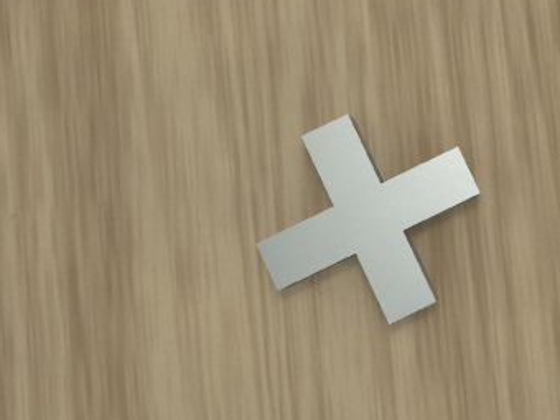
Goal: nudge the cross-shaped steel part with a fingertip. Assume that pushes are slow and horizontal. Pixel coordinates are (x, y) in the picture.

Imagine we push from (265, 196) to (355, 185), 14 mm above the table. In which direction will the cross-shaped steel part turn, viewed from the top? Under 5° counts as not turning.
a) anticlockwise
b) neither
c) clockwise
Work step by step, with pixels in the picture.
In the picture, it goes mostly right.
The center of mass is at (371, 218).
The push's line passes above the center of mass.
Pushing right, above the center of mass, turns it clockwise.
Answer: c
